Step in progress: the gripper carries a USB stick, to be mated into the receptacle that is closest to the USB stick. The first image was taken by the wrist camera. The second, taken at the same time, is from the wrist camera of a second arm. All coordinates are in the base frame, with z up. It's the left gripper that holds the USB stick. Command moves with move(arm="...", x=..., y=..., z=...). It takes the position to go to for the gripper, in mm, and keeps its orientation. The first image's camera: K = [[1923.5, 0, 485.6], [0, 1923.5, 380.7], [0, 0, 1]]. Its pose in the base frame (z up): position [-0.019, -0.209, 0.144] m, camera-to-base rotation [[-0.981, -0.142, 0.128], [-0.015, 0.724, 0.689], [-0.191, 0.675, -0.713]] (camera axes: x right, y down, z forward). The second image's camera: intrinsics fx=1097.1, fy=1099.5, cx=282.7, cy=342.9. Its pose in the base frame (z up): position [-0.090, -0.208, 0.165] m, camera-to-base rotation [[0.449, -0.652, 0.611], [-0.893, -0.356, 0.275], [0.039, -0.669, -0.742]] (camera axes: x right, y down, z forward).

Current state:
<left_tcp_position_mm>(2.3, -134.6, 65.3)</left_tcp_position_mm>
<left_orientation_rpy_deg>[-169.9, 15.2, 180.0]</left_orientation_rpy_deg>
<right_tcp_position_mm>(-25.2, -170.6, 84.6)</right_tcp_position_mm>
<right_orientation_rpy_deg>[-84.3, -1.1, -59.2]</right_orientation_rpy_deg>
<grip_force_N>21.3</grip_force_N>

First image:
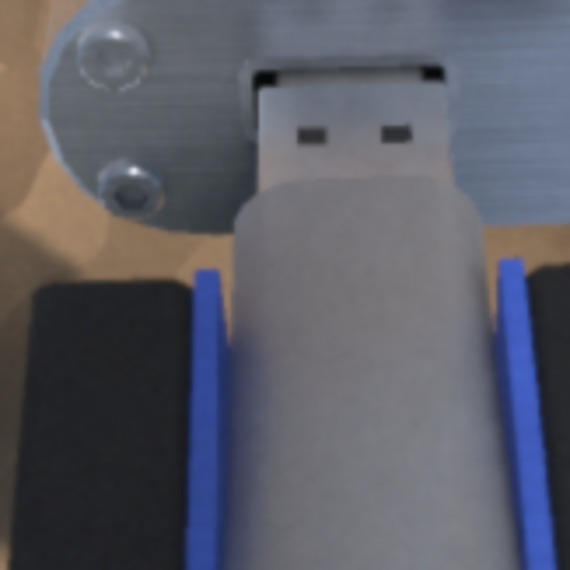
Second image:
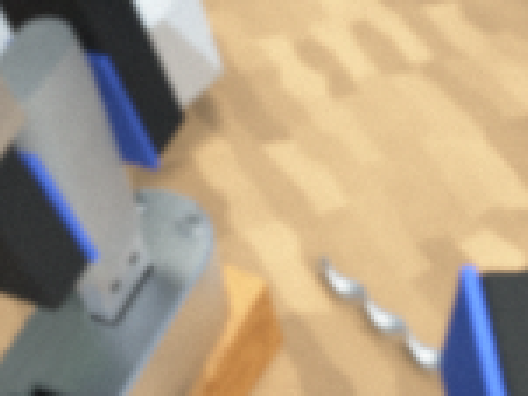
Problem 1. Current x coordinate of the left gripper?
2.3
